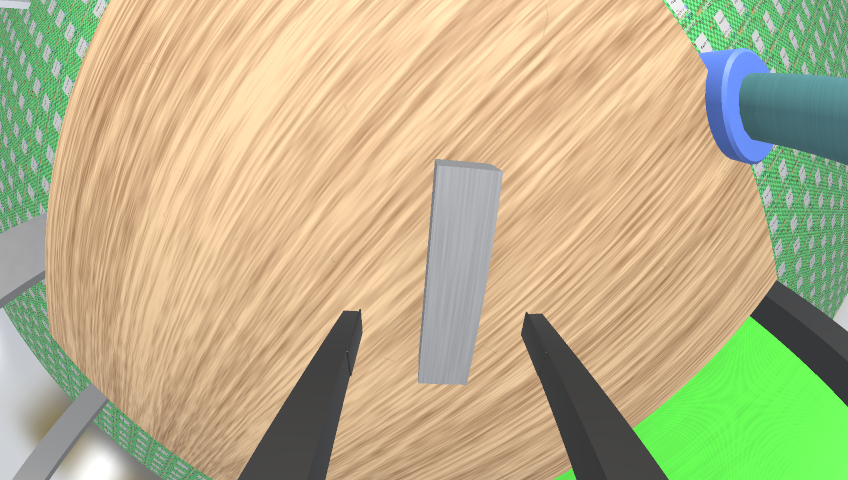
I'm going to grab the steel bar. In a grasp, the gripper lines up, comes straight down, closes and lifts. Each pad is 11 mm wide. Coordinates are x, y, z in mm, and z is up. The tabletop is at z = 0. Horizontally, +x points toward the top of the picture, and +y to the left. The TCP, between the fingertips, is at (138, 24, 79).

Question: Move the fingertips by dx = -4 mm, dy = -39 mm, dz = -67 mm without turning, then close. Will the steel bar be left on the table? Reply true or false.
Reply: true
